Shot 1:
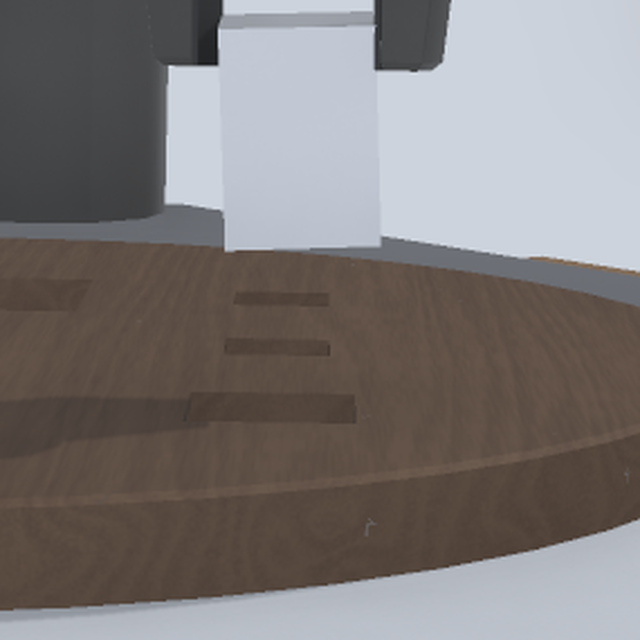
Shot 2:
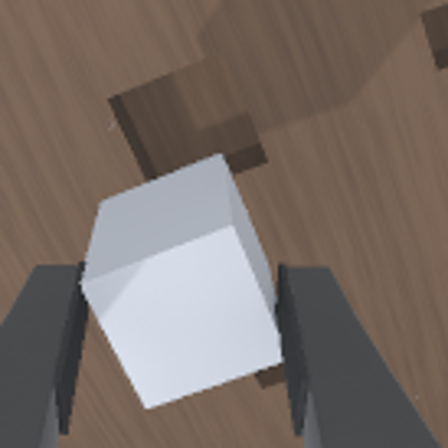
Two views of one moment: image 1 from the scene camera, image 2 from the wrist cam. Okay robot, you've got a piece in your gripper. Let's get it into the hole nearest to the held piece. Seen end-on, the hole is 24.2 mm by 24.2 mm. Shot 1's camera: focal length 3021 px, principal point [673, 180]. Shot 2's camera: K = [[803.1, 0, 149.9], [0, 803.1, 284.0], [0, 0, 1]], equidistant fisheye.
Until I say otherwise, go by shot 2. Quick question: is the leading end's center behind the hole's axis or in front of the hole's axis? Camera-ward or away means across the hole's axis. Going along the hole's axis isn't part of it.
behind
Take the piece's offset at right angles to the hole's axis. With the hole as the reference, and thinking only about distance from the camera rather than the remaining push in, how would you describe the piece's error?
Further from the camera than the target
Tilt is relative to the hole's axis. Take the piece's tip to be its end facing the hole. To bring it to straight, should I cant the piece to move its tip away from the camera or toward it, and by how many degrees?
Tip toward the camera, 4°
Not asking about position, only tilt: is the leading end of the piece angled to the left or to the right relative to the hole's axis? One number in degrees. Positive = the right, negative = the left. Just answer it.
-1
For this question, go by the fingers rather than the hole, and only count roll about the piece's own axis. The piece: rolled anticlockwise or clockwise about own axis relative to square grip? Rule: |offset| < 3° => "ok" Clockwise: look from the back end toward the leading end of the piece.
anticlockwise
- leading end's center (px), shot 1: [303, 235]
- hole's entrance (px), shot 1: [271, 407]
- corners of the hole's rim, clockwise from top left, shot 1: [190, 391], [354, 394], [356, 423], [183, 421]
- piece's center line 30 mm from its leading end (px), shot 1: [297, 32]
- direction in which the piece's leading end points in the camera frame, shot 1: [0.01, 0.99, 0.15]
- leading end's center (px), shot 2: [186, 233]
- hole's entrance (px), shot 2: [188, 130]
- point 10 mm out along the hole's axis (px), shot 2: [187, 148]
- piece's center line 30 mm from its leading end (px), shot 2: [186, 317]
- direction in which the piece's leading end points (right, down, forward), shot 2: [0.04, -0.45, 0.89]
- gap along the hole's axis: 23.8 mm
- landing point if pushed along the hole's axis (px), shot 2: [189, 180]
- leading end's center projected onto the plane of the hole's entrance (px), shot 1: [299, 396]
